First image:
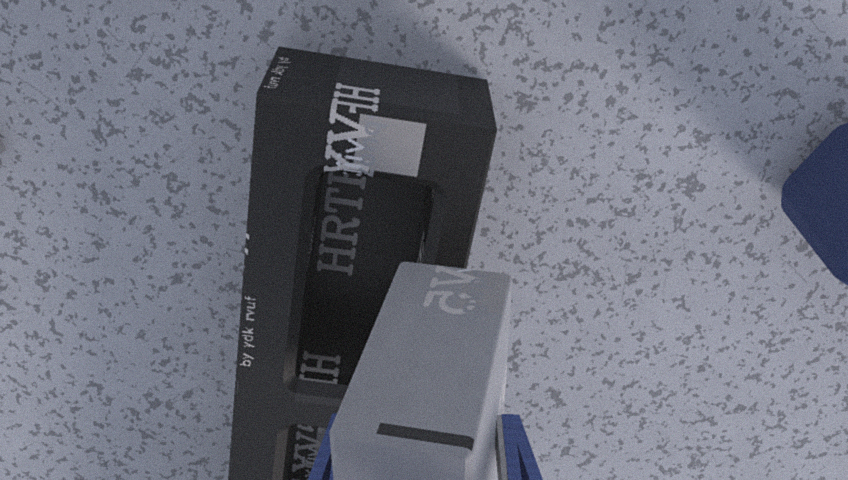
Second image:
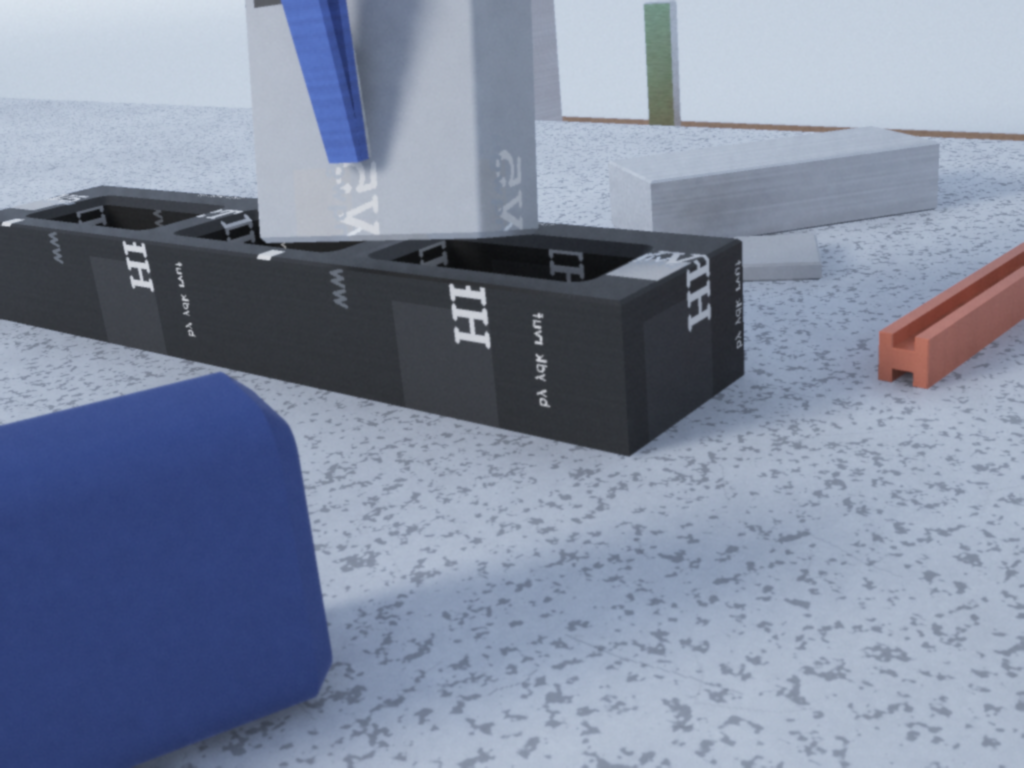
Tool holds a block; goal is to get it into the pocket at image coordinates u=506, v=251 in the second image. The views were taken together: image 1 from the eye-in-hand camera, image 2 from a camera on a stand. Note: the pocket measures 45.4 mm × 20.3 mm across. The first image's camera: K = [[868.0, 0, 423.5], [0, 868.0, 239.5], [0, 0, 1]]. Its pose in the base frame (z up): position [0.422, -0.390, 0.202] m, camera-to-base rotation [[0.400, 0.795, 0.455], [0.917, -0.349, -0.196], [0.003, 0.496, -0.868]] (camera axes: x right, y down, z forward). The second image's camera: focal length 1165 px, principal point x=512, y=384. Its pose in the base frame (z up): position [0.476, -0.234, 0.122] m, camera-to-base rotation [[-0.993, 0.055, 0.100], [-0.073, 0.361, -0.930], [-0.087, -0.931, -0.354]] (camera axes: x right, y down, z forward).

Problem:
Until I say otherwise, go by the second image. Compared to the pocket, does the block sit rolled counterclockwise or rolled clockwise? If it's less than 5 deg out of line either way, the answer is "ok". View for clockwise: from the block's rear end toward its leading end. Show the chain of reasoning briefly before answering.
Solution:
Across its leading end, its midline runs from x=298, y=240 to x=508, y=236
Matched to the pocket, that would run from x=311, y=239 to x=496, y=236
So it's rolled about 9° counterclockwise
=> Counterclockwise

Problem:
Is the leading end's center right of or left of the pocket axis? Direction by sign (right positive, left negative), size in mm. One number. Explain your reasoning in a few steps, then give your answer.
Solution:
Leading end at x=397, y=238, pocket at x=506, y=251
Gap along the axis ≈ 6.4 mm
Pushed straight in, it lands at x=402, y=275
Its miss has a component of 106.1 px left
Scale that way ≈ 5.77 px/mm
Offset = 106.1 / 5.77 = 18.4 mm
=> -18.4

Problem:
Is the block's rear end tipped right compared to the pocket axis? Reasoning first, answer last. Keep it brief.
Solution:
Leading end at x=397, y=238
30 mm back along its center line: x=388, y=54
If it were straight, that would be at x=374, y=54
The difference has a component of 12.3 px right
At about 6.21 px/mm, that's 12.3 / 6.21 = 2.0 mm
Its rear end leans asin(2.0 / 30) = 4° that way, so its leading end points left
=> Yes

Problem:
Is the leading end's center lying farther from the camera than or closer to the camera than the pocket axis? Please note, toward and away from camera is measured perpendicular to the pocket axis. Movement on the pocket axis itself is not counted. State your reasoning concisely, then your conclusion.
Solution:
The second image: leading end at x=397, y=238, pocket at x=506, y=251
The first image: leading end at x=454, y=365, pocket at x=360, y=294
Let g be the gap along the axis, d the offset away from the second image's camera, and s the offset to the right in the second image
s ≈ -18.4 mm
In the second image it looks 3.9 mm out along the axis: 0.97 g + 0.25 d + 0.01 s = 3.9
In the first image it looks 18.3 mm across the axis (right is positive): -0.77 d - 0.63 s = 18.3
Solving: g = 6.5 mm, d = -8.7 mm
=> Closer

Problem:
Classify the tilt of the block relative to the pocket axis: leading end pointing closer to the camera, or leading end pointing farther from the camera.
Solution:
Closer

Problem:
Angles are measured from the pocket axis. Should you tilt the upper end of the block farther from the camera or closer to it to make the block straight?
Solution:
closer
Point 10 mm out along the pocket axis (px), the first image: x=356, y=327
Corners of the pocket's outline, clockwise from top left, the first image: x=317, y=174, x=436, y=192, x=396, y=398, x=292, y=385
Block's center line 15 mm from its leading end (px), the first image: x=437, y=423
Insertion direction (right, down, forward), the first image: [0.00, -0.50, 0.87]
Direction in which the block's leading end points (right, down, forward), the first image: [0.21, -0.53, 0.82]
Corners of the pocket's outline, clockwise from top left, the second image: x=374, y=255, x=446, y=229, x=646, y=248, x=580, y=279
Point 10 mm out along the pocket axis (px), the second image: x=501, y=196
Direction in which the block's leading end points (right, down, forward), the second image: [0.03, 0.99, 0.15]
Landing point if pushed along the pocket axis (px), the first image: x=452, y=344

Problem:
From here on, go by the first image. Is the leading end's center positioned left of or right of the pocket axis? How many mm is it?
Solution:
17.3 mm right

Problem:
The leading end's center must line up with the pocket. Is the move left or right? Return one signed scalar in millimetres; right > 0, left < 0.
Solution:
-17.3
